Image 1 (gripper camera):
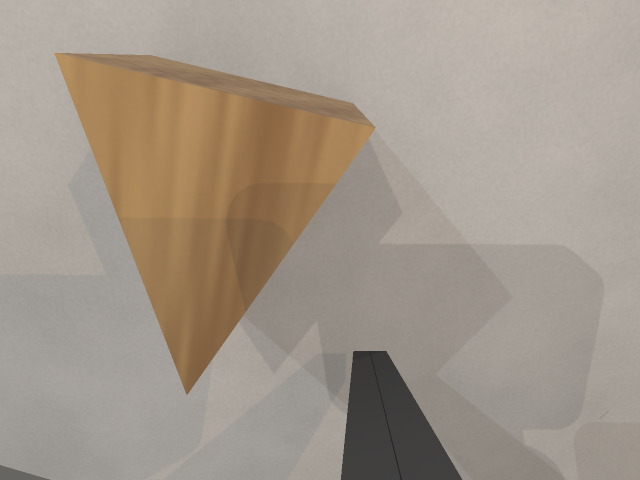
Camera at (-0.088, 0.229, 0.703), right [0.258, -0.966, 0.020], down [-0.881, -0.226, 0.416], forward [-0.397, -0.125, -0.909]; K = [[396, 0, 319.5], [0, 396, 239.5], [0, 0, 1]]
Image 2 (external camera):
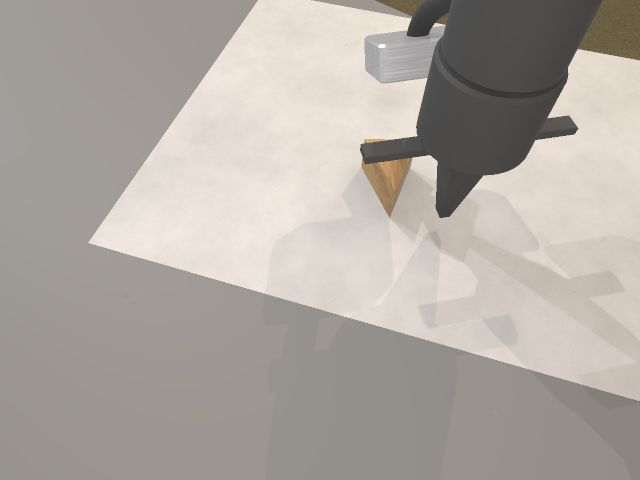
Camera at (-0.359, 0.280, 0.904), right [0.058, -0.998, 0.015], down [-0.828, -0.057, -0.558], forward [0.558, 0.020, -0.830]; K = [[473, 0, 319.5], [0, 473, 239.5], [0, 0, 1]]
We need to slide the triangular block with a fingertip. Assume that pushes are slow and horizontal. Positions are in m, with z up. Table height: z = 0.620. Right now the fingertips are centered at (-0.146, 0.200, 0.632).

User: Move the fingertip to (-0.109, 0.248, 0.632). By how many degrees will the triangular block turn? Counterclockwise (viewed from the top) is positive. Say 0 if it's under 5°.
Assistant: -53

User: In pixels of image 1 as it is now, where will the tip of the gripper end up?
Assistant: (178, 156)

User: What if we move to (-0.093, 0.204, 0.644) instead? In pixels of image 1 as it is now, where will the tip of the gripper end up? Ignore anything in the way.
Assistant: (466, 144)
